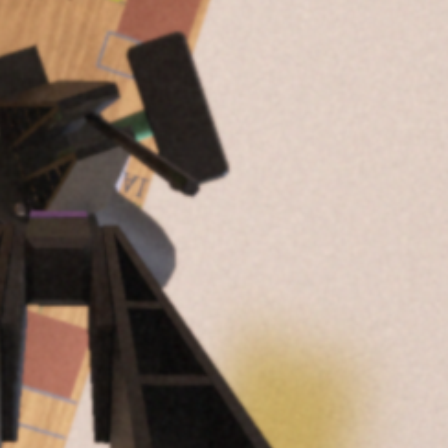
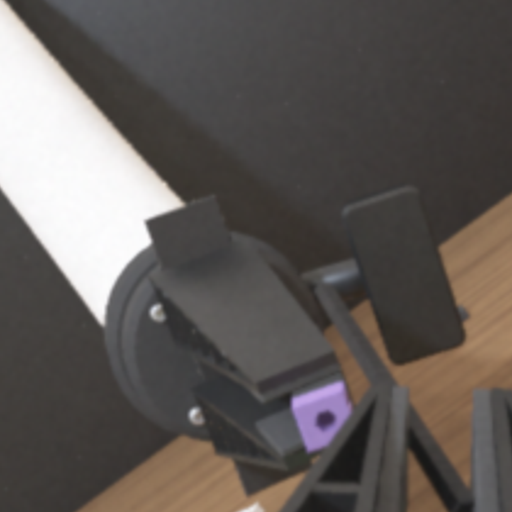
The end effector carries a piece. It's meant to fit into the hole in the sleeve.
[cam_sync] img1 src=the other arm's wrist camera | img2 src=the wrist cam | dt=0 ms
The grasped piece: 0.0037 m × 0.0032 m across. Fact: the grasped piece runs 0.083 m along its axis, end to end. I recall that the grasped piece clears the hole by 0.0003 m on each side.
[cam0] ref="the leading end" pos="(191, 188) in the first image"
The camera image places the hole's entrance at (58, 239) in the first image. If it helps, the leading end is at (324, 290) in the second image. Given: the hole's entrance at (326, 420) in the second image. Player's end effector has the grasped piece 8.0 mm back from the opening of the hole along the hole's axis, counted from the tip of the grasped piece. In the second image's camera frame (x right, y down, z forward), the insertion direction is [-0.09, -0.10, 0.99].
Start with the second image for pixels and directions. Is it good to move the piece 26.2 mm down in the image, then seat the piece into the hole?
No. Swing the piece's back end 9.7 degrees left and 8.5 degrees up in the image, pivoting on its leading end. Roll it 17.8 degrees counterclockwise, as seen from its back end. Then make that move, and slide it straight in.
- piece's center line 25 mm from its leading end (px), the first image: (150, 159)
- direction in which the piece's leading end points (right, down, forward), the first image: [0.19, 0.15, -0.97]
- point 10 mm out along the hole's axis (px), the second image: (326, 435)
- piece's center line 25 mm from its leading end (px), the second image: (352, 335)
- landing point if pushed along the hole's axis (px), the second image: (323, 284)
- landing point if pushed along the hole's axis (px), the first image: (199, 195)
